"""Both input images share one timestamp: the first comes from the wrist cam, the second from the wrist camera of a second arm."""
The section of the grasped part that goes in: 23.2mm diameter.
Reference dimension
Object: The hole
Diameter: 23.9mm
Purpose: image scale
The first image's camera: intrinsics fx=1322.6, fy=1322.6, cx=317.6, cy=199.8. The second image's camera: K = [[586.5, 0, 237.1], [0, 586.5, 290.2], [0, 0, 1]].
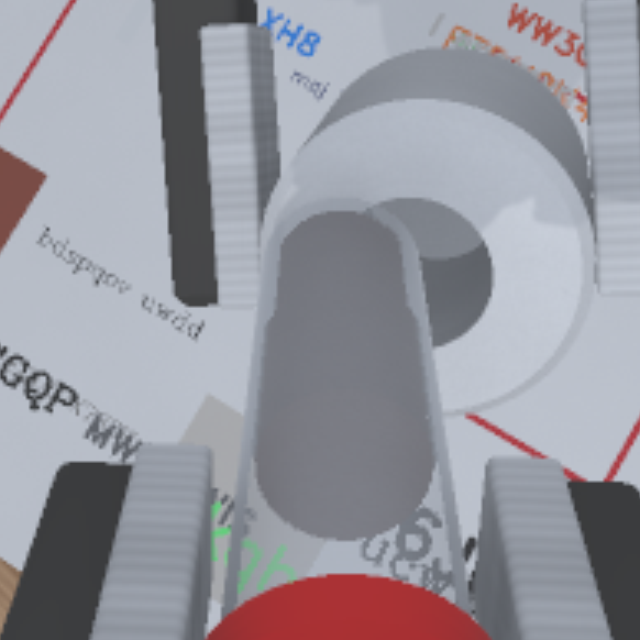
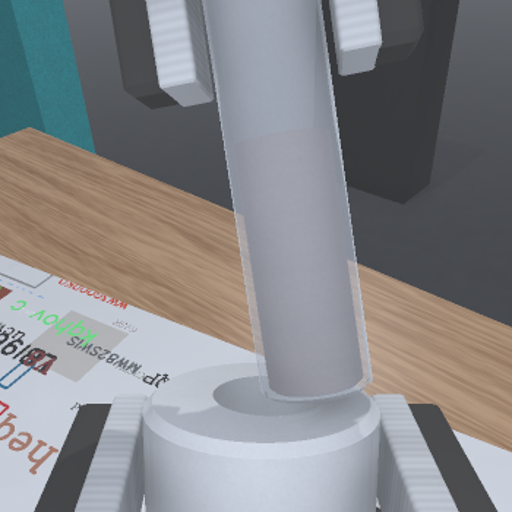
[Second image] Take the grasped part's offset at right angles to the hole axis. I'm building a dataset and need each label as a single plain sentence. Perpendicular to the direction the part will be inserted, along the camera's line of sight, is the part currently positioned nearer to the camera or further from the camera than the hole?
It is positioned nearer to the camera.
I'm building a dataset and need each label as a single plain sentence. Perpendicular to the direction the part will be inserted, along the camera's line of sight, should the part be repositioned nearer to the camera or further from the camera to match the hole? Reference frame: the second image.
It should be repositioned further from the camera.
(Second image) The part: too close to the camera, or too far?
Too close
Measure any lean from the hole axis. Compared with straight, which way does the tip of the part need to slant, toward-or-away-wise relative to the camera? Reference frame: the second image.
Away from the camera
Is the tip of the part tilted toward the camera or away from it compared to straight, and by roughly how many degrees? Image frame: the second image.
Toward the camera, 5.3°
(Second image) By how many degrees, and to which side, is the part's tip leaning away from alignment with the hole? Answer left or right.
9.2 degrees, right
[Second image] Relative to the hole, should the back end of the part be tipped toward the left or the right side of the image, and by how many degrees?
Toward the right side, 9.2 degrees
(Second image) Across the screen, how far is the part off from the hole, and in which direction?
10 mm to the right
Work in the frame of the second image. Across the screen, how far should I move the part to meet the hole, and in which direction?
10 mm to the left
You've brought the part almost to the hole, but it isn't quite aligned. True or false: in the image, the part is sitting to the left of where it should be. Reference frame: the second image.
False
